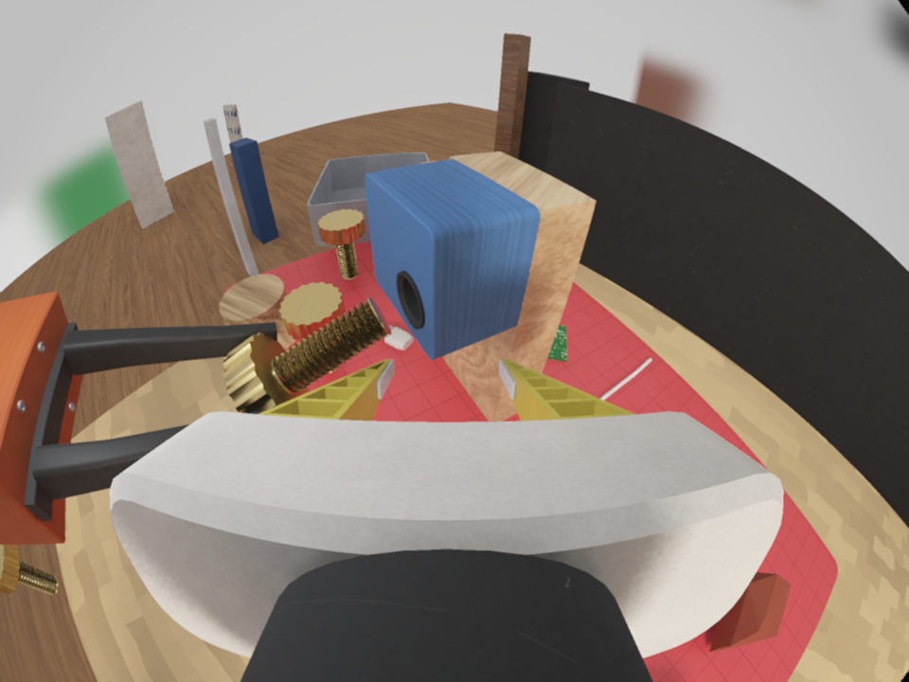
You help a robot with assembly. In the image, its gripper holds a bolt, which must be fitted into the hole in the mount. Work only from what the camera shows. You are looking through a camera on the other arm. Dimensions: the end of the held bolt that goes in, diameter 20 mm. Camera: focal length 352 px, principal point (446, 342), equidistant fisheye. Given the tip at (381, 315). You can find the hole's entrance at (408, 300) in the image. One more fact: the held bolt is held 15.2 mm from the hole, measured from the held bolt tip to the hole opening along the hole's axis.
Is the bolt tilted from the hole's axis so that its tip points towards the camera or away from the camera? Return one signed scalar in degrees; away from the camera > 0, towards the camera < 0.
-18
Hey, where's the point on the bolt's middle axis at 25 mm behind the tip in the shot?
(333, 344)
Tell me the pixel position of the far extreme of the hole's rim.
(402, 303)
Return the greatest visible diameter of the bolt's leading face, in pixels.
41
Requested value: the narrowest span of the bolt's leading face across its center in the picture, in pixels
4
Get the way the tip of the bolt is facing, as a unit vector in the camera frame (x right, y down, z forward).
[0.86, -0.51, 0.03]
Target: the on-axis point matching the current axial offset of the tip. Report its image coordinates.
(377, 311)
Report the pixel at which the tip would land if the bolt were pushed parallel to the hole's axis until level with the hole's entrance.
(412, 304)
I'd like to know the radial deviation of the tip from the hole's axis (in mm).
5.0
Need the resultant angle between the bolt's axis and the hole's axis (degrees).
21
